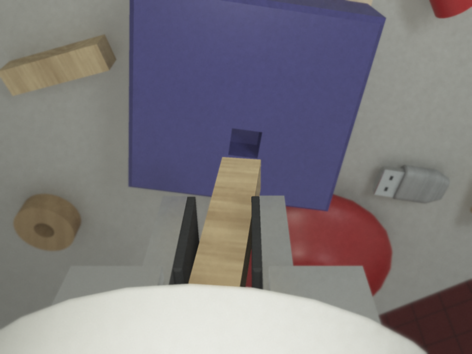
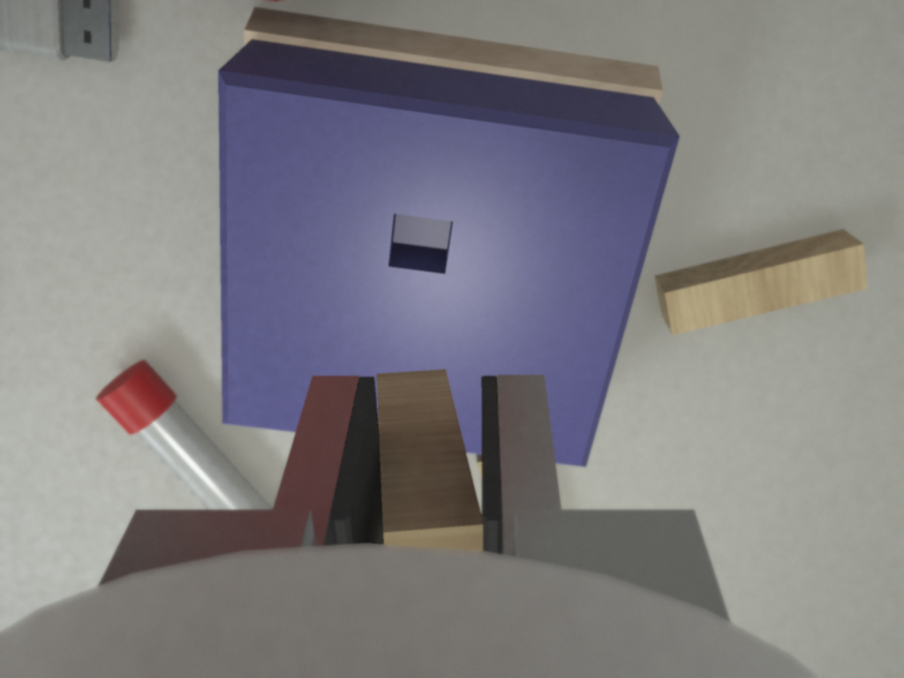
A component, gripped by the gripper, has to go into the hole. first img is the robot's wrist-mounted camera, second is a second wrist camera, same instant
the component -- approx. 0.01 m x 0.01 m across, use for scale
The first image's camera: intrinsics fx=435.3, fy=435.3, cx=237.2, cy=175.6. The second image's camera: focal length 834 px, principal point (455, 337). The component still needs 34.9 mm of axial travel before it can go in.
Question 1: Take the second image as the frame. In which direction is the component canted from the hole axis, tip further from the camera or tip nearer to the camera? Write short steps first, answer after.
Tip at (412, 402)
30 mm back along its center line: (428, 514)
If it were straight, that would be at (396, 555)
The difference has a component of 38.7 px nearer to the camera
At about 6.4 px/mm, that's 38.7 / 6.4 = 6.0 mm
Its back end leans asin(6.0 / 30) = 12° that way, so its tip points further from the camera
=> further
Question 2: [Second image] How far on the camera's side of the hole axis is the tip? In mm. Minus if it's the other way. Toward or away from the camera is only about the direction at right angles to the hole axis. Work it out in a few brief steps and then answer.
The second image: tip at (412, 402), hole at (420, 244)
The first image: tip at (241, 172), hole at (244, 143)
Let g be the gap along the axis, d the offset away from the second image's camera, and s the offset to the right in the second image
s ≈ 1.8 mm
In the second image it looks 23.0 mm out along the axis: 0.43 g + 0.9 d - 0.01 s = 23.0
In the first image it looks 7.7 mm out along the axis: 0.45 g - 0.88 d - 0.11 s = 7.7
Solving: g = 34.9 mm, d = 8.9 mm
=> -8.9
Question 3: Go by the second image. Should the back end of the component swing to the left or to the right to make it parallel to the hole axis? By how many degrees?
left, 6°
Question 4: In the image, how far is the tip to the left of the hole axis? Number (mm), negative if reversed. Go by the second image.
-1.8
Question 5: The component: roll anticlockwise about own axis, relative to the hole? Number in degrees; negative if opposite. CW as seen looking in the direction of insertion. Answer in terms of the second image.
9
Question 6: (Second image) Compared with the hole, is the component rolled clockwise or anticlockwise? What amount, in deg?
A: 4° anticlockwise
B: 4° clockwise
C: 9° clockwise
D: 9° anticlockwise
D
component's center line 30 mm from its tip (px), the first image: (222, 265)
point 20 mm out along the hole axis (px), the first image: (244, 173)
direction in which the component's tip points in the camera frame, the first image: [0.14, -0.66, 0.73]
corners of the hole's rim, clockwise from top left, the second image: (393, 213), (453, 221), (445, 274), (388, 266)
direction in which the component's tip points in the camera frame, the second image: [-0.11, -0.35, 0.93]
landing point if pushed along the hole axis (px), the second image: (424, 290)
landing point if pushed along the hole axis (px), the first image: (243, 119)
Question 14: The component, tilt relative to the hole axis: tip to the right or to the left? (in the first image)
right
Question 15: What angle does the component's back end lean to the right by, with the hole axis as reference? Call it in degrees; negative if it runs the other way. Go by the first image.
-7
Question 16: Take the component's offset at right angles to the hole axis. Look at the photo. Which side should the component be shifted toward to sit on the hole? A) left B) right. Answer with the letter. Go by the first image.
B
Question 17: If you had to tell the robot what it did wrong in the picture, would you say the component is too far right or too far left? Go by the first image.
I'd say it's too far left.
